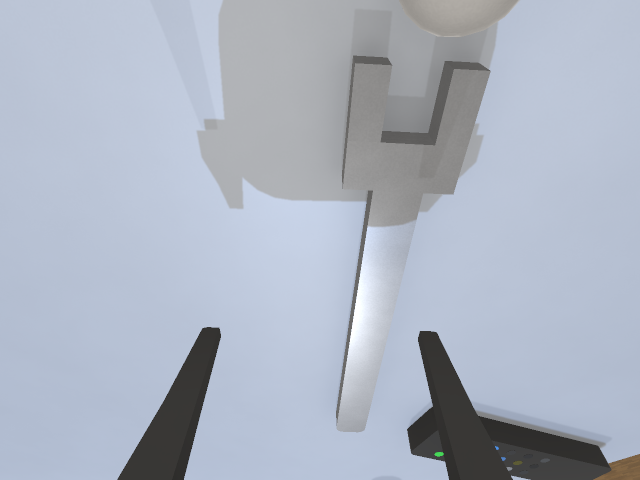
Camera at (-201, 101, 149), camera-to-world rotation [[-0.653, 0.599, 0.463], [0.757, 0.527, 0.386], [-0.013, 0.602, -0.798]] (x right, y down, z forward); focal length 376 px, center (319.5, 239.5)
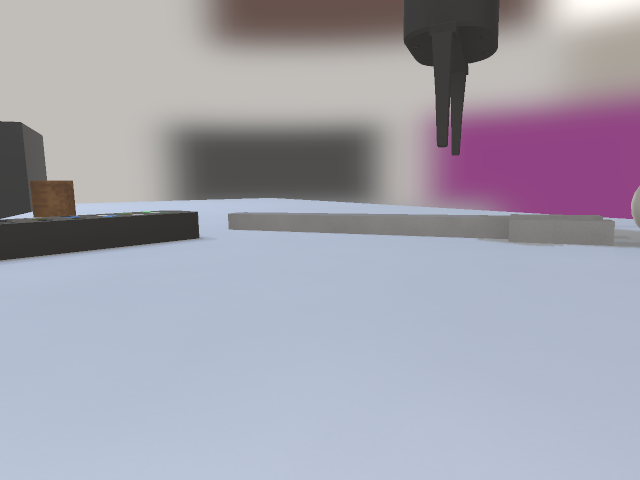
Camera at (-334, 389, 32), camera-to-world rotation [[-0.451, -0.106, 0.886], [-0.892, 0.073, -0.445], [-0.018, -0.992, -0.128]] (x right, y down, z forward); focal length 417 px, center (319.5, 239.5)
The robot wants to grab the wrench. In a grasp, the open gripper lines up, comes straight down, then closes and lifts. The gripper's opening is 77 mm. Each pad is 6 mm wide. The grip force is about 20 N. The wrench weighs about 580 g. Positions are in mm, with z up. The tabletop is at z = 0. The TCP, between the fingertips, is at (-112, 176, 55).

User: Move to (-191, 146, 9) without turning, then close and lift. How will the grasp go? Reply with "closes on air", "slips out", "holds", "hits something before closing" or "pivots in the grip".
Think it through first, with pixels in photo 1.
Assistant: Open fingertips: (294, 85) and (510, 88)
Their height above the table: 9 mm
Way in: clear.
The fingers overlap it by 4 mm from their tips.
Width at the pads: 45 mm
Once gripped, the pads press on it head-on.
Weight: about 580 g
Center of mass: (374, 294), 107 mm horizontally from the middle of where it's gripped
That's more twist than the pads can resist.
Answer: pivots in the grip

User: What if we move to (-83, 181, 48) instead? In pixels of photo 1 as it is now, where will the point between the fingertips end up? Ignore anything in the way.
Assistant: (284, 358)

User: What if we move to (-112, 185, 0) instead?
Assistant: (334, 256)

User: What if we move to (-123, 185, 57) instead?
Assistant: (356, 335)

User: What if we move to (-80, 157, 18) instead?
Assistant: (248, 287)

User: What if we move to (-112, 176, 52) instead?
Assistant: (319, 327)

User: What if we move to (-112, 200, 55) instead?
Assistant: (363, 357)

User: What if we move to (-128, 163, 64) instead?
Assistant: (320, 315)

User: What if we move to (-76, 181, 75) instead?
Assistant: (269, 424)
